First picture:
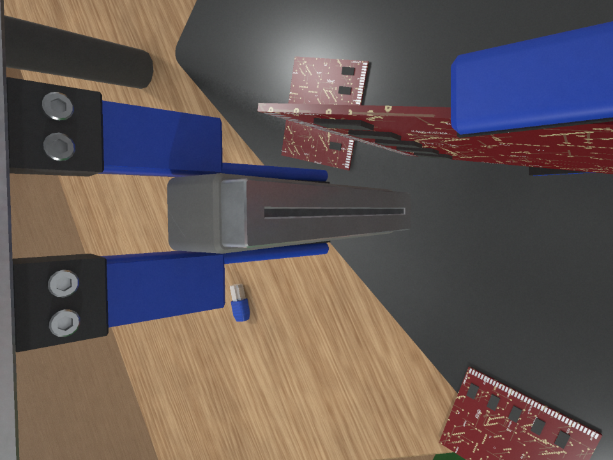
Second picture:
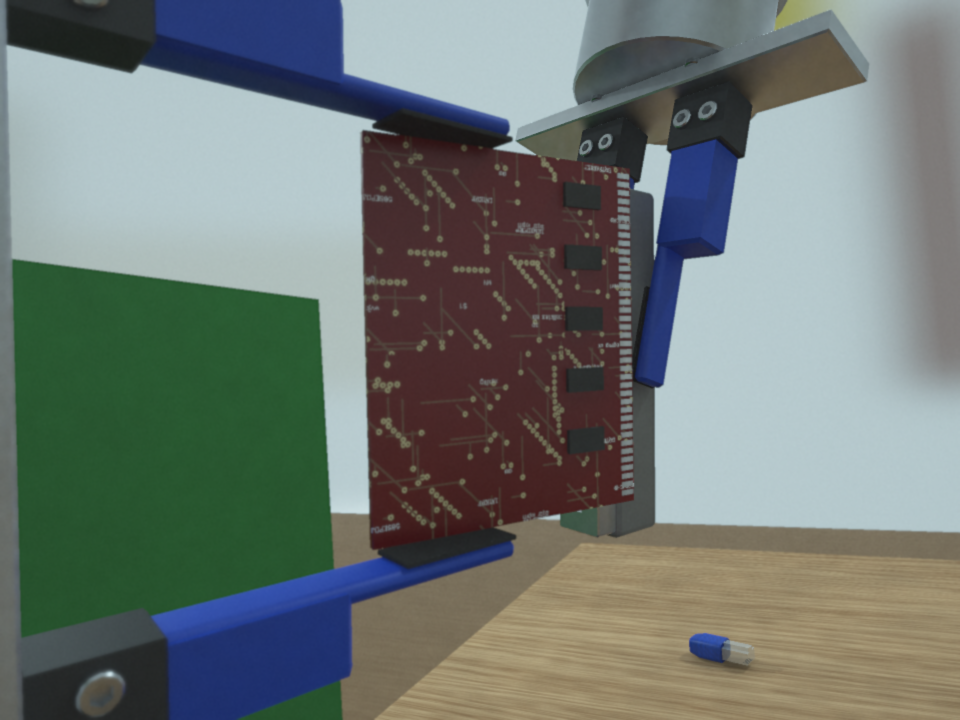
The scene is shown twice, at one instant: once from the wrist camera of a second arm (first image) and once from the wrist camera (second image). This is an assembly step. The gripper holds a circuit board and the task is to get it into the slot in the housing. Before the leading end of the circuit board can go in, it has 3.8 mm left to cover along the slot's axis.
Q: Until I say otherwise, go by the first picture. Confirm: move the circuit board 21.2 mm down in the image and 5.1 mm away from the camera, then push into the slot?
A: Not yet. Tilt the circuit board's back end 9.9° up in the image, pivoting on its leading end. Then make that move, and slide it straight in.
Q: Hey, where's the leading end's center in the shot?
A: (353, 136)
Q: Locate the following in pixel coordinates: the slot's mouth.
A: (354, 211)
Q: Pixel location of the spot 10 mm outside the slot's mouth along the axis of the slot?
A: (385, 211)
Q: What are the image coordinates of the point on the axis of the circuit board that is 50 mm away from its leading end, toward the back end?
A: (563, 151)
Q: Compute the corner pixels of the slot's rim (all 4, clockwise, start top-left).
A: (269, 208), (403, 208), (403, 213), (270, 217)
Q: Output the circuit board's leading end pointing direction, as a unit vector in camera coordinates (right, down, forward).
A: [-0.82, -0.18, 0.54]
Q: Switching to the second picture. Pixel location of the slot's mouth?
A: (576, 362)
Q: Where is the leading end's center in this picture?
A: (630, 335)
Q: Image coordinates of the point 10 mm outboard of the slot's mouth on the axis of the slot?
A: (551, 363)
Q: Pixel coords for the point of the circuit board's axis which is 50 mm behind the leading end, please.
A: (446, 339)
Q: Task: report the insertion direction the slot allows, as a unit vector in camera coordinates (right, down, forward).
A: [0.77, -0.02, 0.64]
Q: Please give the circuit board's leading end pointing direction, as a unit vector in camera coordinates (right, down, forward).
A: [0.87, -0.03, 0.50]
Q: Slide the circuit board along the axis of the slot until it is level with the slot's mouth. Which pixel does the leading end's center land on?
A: (639, 335)
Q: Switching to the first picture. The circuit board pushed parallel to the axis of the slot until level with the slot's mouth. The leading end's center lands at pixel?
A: (341, 138)
